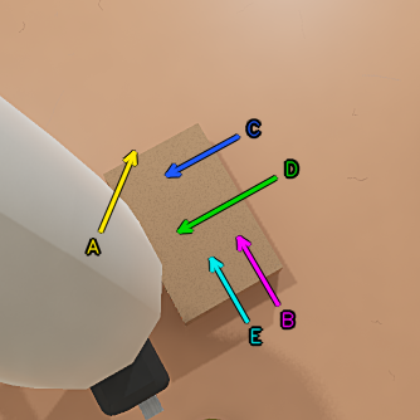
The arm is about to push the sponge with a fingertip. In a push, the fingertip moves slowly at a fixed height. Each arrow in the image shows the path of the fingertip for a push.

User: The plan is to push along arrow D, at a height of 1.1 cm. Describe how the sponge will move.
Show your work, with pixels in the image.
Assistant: The push goes from [275, 178] to [179, 231].
In the image, it goes mostly left.
The center of mass is at [191, 224].
The push's line passes through the center of mass.
Pushing left, through the center of mass, slides it with almost no turn.
Answer: It slides along with almost no turn.
